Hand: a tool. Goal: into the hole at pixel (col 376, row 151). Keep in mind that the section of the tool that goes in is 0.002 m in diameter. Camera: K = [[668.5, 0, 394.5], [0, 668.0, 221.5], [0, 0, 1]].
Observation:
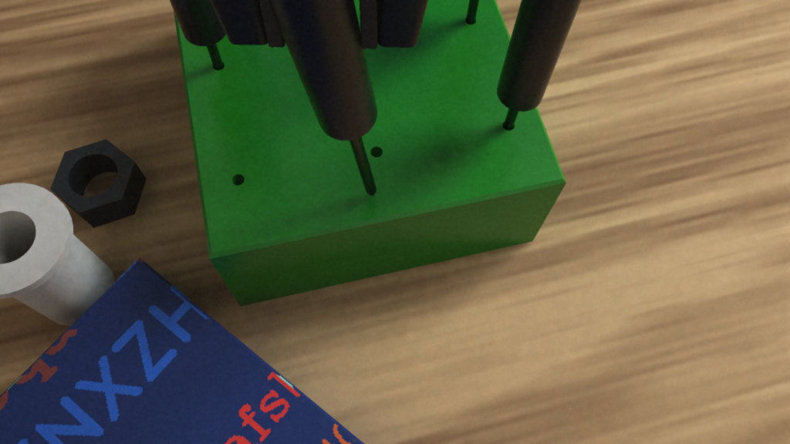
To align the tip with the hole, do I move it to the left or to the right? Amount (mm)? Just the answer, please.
right, 0.7 mm
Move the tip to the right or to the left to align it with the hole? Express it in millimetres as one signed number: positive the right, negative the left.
+0.7
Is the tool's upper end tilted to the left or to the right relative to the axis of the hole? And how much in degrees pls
left, 6 degrees
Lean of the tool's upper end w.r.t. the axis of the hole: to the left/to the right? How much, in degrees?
left, 6 degrees
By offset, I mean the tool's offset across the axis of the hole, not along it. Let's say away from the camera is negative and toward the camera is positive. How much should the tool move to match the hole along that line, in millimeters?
-9.2 mm
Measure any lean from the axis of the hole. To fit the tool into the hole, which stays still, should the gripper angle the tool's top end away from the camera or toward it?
Angle the top end 6 degrees away from the camera.
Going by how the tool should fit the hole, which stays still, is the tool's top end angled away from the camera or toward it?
The top end is angled 6 degrees toward the camera.
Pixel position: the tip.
[373, 195]
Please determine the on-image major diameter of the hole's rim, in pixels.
12 px
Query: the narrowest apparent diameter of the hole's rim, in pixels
11 px
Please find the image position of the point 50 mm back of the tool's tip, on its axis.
[325, 41]
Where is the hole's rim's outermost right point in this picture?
[382, 151]
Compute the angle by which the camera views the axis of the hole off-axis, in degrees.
30 degrees
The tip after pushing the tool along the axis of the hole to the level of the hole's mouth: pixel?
[373, 195]
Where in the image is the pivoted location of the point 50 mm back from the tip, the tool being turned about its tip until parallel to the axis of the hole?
[370, 5]
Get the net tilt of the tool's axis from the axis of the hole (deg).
8 degrees
